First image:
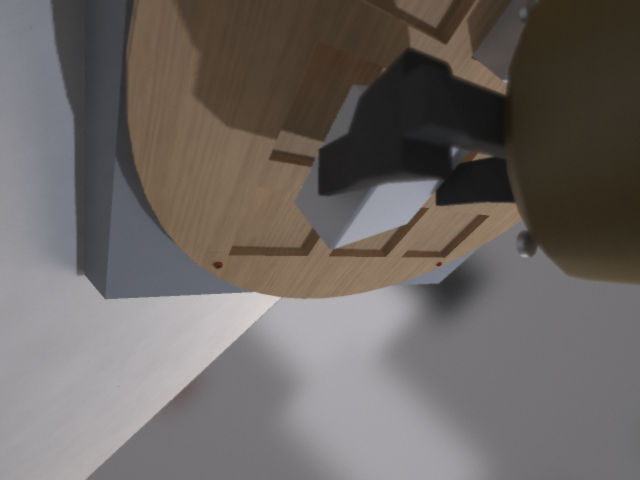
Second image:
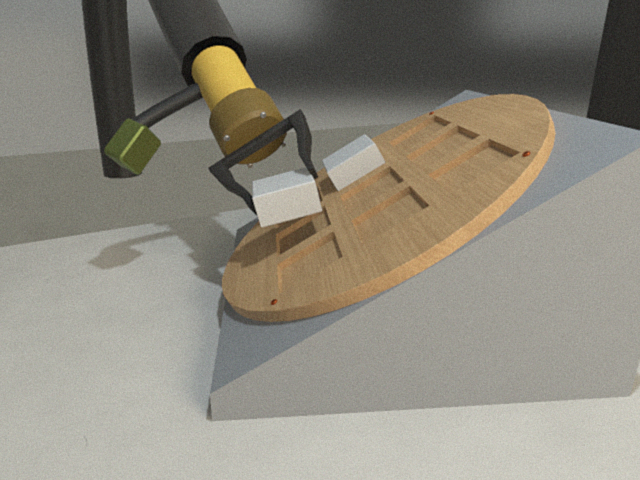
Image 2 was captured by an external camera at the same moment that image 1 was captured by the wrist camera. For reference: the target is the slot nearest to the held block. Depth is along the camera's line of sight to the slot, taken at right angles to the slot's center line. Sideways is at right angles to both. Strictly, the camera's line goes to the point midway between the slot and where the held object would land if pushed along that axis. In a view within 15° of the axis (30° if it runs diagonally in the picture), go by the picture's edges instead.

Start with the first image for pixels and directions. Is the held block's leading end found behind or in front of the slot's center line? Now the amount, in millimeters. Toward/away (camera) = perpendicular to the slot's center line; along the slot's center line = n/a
in front, 1 mm
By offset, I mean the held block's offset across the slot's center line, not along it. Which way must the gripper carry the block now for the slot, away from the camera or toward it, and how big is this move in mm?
Away from the camera, 1 mm.
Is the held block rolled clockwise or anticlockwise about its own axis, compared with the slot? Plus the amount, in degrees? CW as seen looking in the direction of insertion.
anticlockwise, 2°
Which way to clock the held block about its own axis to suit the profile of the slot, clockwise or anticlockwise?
clockwise
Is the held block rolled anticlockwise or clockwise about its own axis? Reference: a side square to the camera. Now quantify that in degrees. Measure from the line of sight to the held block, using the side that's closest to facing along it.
anticlockwise, 29°
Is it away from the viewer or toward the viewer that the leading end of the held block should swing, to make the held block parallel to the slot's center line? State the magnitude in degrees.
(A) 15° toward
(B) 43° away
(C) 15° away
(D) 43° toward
C
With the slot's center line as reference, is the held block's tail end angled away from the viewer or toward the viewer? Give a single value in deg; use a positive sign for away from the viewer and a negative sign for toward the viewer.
15
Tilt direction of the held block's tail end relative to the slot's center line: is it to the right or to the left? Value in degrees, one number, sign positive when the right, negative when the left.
9
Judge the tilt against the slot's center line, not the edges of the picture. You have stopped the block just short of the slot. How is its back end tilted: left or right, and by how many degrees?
Right, 9°
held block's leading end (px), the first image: (364, 146)
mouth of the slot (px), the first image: (343, 121)
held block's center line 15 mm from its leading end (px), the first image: (389, 173)
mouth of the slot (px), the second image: (301, 229)
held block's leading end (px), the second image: (289, 210)
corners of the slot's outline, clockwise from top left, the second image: (275, 234), (324, 205), (331, 224), (276, 256)
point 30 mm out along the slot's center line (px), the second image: (281, 199)
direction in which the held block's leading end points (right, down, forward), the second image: [0.23, 0.90, 0.38]
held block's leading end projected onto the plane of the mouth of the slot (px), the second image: (301, 229)
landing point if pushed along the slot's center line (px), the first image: (345, 118)
